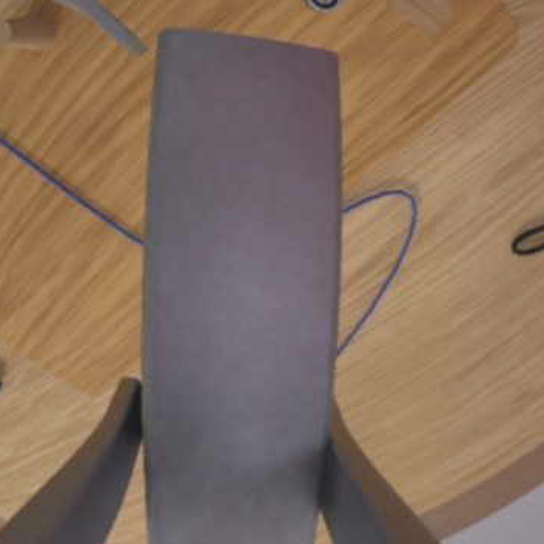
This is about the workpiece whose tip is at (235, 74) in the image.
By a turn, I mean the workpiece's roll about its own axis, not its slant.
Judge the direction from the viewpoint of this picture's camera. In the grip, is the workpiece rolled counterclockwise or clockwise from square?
Clockwise
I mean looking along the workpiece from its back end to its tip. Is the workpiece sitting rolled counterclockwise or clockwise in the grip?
Clockwise
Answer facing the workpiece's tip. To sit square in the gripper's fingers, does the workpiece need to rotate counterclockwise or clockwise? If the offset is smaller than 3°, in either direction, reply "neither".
Clockwise
